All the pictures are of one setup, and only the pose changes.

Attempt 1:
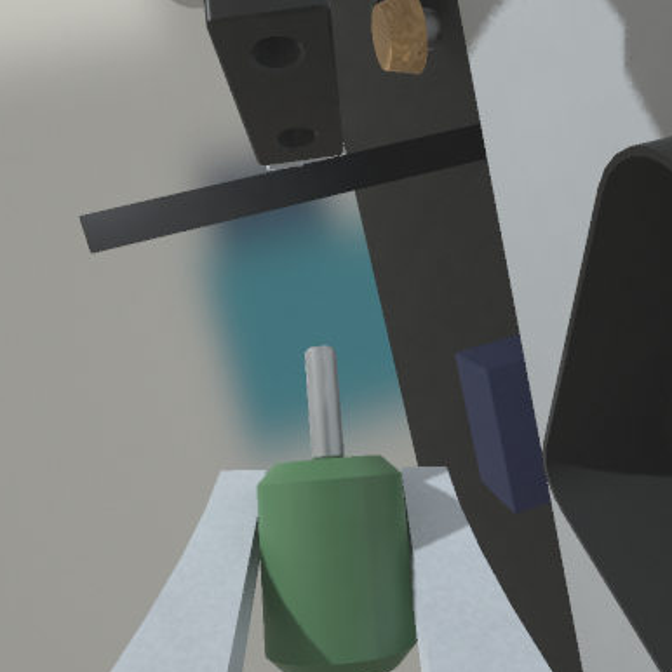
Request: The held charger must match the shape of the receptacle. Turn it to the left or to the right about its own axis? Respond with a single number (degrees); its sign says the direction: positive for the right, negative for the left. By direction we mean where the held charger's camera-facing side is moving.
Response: -3
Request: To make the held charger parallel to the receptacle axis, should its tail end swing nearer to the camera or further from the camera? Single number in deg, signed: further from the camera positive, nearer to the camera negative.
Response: 0
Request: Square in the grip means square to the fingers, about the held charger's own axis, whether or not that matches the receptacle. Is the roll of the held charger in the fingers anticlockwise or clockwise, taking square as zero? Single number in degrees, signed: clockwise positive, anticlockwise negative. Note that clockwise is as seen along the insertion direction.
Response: 0
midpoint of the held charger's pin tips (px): (322, 360)
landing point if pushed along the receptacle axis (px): (301, 187)

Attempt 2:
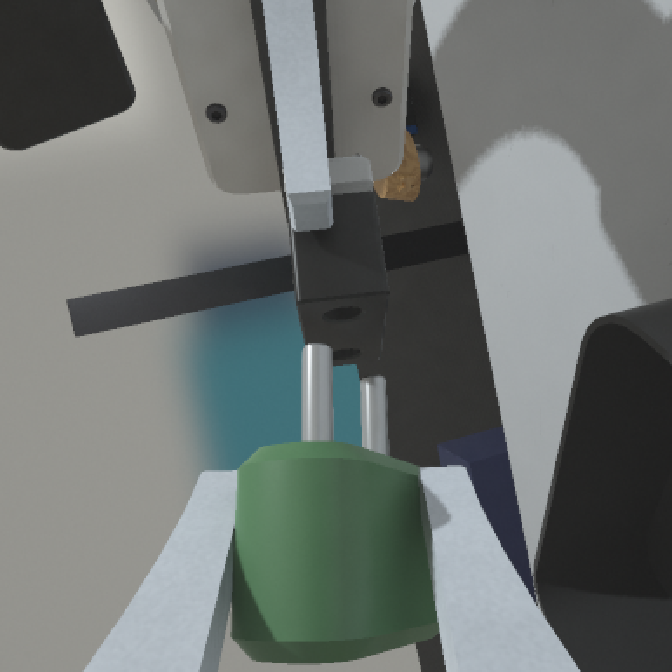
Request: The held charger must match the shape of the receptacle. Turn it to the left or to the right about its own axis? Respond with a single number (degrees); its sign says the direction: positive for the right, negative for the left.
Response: +27
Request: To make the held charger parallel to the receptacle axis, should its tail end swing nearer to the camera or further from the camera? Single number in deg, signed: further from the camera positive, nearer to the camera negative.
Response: +1
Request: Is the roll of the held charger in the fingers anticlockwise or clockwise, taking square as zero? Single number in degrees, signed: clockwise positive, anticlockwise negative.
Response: -27
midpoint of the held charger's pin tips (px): (347, 363)
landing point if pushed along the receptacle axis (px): (344, 337)

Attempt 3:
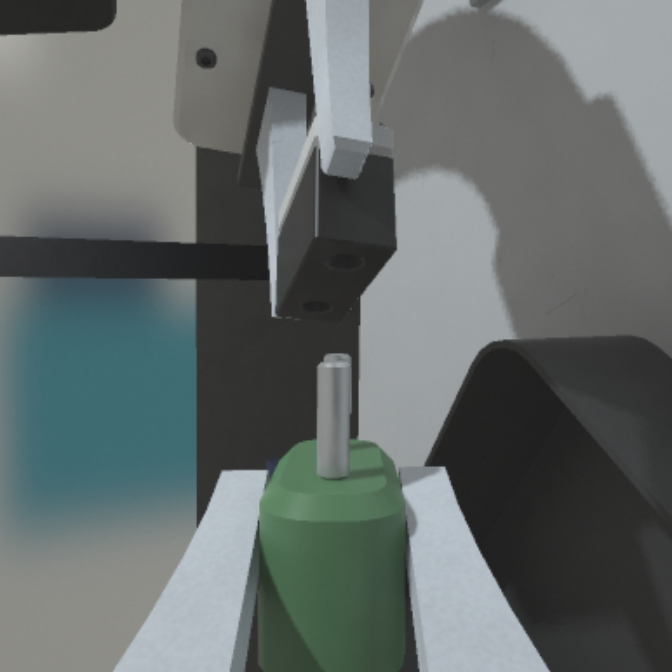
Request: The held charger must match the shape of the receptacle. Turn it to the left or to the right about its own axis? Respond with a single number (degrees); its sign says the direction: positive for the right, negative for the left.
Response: +17
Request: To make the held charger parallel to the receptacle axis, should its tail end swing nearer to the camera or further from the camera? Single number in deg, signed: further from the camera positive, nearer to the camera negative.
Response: -22
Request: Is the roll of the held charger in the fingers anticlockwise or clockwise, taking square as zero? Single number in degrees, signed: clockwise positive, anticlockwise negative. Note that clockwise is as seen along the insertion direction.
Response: 0
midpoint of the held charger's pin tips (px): (335, 357)
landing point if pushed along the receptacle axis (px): (335, 262)

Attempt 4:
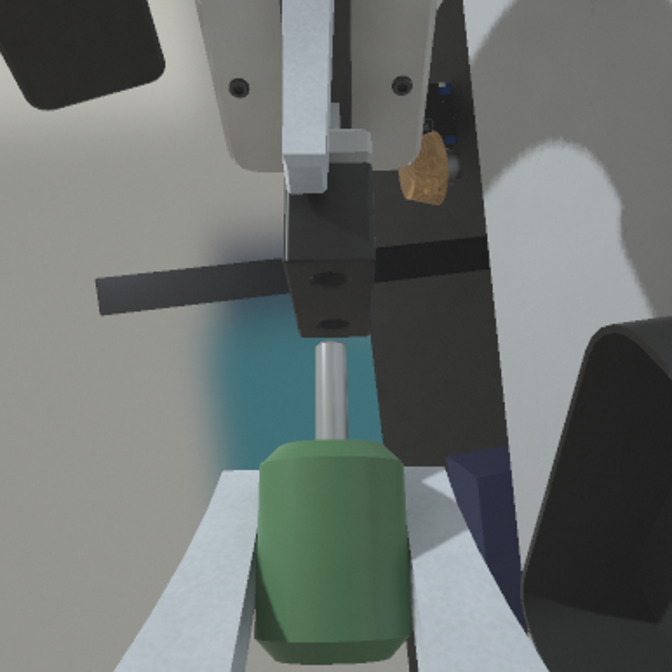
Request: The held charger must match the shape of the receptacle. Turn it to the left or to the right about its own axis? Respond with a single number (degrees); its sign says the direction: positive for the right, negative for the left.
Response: 0
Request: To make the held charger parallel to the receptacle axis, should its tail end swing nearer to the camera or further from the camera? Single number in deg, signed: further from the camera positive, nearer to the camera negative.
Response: 0
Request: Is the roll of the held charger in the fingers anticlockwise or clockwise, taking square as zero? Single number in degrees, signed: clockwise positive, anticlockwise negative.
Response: 0
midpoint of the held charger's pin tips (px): (333, 363)
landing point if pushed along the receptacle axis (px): (332, 305)
